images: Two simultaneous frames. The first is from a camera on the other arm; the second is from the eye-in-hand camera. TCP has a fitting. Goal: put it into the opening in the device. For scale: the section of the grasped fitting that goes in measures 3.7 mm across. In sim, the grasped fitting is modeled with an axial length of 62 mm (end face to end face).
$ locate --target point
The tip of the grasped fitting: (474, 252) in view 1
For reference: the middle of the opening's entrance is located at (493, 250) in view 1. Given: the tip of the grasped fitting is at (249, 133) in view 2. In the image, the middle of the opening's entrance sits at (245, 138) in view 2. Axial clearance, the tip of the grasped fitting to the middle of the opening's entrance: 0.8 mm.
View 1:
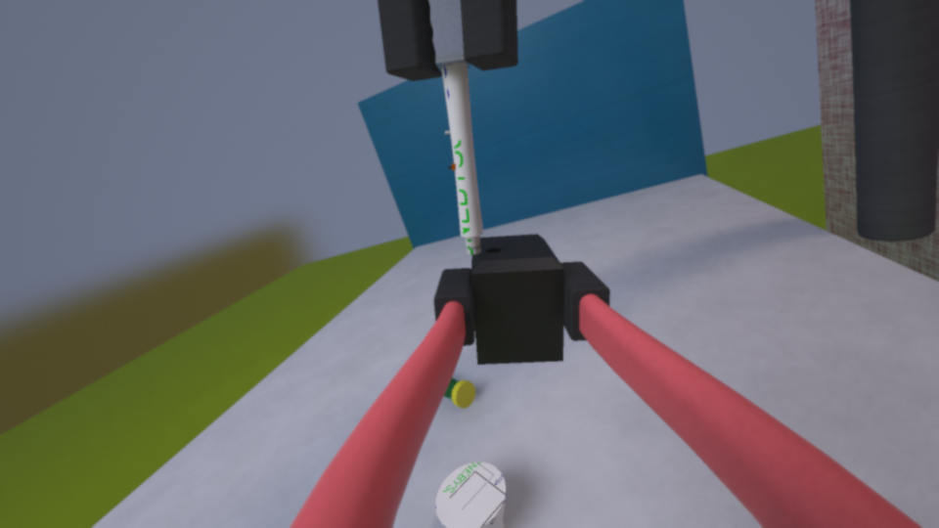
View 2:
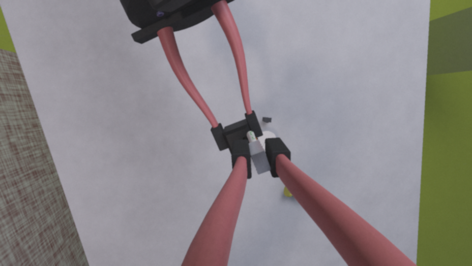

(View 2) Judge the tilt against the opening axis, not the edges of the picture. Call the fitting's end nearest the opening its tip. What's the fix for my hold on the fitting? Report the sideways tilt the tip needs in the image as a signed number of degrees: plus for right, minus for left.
2°
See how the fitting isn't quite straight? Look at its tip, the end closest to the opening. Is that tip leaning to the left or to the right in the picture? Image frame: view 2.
Left
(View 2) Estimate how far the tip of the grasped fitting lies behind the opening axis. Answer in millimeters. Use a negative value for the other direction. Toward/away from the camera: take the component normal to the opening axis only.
-4
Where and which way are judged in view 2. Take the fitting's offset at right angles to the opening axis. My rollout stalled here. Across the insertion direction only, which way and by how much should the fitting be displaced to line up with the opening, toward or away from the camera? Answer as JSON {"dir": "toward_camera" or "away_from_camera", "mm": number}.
{"dir": "away_from_camera", "mm": 4}
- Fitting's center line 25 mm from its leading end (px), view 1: (463, 153)
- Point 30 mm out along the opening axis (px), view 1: (487, 132)
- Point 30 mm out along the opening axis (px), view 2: (246, 151)
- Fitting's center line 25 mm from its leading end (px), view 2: (253, 141)
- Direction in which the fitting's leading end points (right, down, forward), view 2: [0.01, -0.21, 0.98]
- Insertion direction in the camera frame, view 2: [0.04, -0.23, 0.97]
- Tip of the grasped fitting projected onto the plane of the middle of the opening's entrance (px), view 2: (249, 133)
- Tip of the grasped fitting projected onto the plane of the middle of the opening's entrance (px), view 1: (474, 255)
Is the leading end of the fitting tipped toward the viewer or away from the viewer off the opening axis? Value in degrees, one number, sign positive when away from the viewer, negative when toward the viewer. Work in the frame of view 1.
1
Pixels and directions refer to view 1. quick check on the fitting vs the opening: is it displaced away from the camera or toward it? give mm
toward the camera, 3 mm
